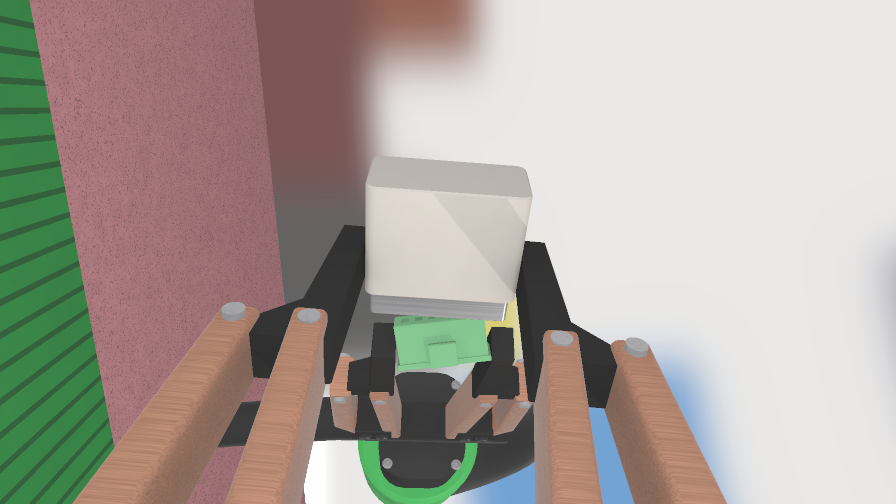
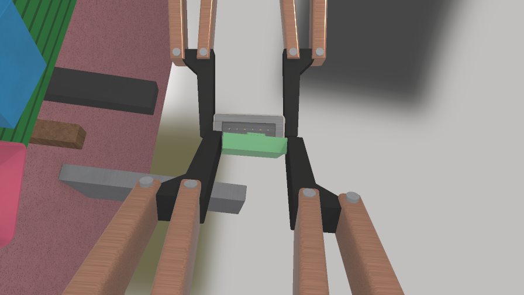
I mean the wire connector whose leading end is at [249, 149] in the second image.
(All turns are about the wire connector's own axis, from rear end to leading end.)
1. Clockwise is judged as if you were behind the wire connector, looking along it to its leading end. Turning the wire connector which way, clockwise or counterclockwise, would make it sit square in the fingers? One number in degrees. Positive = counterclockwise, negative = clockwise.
-2
